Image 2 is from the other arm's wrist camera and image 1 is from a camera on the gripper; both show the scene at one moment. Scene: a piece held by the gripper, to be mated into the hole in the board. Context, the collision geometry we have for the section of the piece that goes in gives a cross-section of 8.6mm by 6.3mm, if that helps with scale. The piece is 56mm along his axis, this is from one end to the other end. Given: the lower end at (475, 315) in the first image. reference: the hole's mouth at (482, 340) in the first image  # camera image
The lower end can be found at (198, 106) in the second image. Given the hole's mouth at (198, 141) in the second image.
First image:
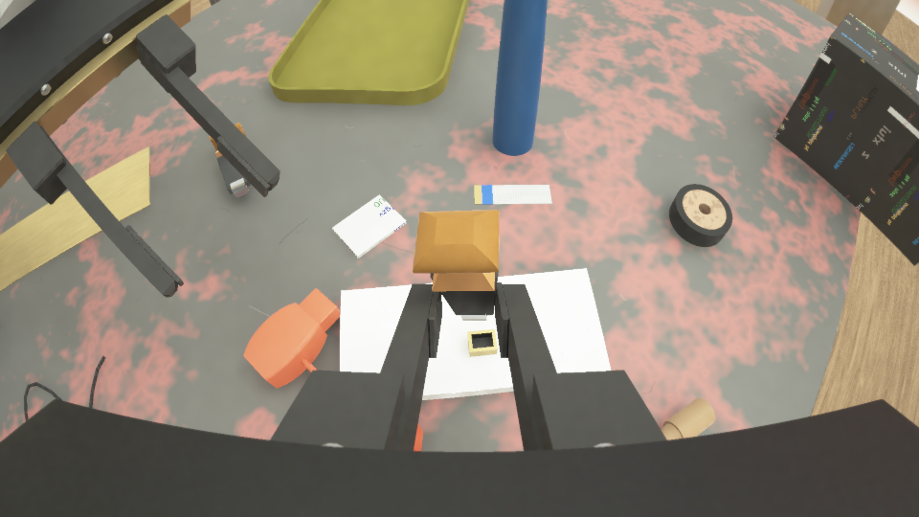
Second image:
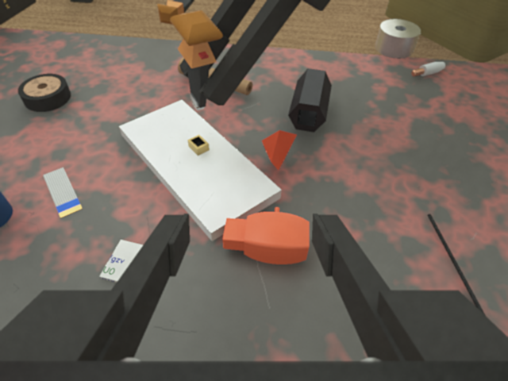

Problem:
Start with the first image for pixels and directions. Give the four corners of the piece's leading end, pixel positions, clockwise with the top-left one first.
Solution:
(468, 310), (483, 310), (483, 320), (467, 320)
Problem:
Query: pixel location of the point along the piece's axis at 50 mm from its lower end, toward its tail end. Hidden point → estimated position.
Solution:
(457, 243)
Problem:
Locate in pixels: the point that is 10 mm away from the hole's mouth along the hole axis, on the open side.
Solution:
(483, 331)
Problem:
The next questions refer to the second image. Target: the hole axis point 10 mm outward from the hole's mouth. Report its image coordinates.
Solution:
(196, 130)
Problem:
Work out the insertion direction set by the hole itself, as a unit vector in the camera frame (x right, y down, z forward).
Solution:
[-0.01, 0.65, 0.76]
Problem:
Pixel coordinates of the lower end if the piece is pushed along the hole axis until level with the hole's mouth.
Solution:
(202, 143)
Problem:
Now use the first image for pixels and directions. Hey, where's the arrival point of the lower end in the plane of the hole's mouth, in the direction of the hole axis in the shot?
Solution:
(474, 344)
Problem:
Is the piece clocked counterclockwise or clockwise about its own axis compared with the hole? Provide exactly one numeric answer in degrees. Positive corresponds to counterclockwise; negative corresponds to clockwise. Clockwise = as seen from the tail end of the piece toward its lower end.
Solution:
-9
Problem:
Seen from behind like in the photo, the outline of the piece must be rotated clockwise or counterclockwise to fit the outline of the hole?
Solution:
counterclockwise
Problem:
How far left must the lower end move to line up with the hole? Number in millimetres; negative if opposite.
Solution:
-3
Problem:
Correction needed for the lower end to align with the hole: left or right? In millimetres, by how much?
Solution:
right, 3 mm
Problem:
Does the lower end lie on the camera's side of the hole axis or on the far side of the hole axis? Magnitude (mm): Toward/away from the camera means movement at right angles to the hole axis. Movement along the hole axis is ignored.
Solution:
camera's side, 2 mm
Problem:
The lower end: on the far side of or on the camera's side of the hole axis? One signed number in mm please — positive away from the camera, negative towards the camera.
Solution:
-2
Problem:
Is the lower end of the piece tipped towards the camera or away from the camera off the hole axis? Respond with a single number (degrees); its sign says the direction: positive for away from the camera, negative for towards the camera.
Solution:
2
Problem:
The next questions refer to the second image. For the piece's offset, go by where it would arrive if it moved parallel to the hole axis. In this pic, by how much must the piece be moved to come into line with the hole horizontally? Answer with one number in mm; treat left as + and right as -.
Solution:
+3 mm
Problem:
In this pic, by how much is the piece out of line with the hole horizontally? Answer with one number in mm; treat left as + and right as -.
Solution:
-3 mm
